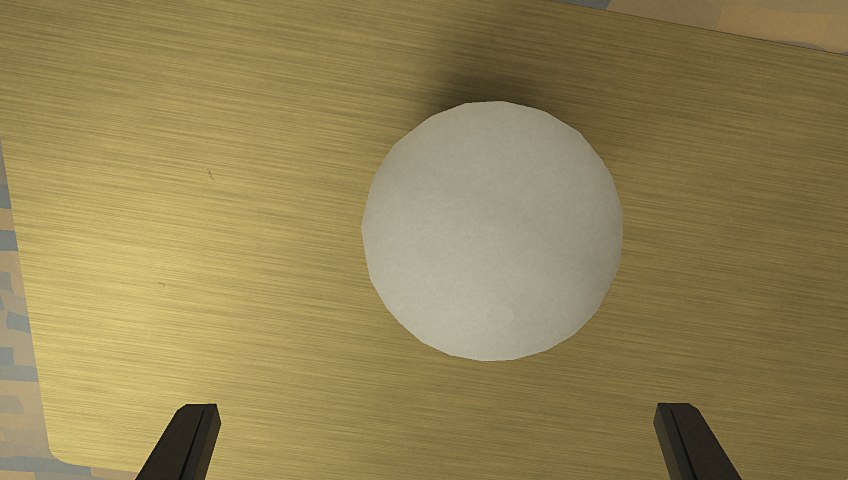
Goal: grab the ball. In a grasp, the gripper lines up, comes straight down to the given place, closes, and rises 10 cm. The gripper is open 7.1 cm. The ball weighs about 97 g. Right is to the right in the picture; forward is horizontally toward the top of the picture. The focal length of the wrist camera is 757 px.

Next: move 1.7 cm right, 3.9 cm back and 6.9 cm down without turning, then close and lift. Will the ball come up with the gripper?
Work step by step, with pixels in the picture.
Open fingertips: [363, 317] and [629, 316]
Their height above the table: 4.5 cm
Way in: clear.
The fingers overlap it by 1.8 cm from their tips.
They meet a corner or a slope.
That's too steep for friction to hold.
Answer: No

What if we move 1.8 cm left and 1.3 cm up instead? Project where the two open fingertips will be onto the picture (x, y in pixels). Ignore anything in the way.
[82, 478] and [557, 478]
